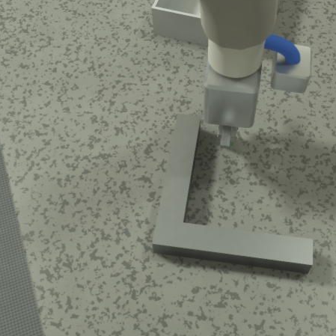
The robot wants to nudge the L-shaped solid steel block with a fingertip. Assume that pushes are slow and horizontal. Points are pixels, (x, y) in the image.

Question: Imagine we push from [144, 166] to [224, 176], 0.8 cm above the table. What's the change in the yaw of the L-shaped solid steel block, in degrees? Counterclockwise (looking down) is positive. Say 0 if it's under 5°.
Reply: -27

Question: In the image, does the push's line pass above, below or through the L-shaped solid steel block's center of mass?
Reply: Above it
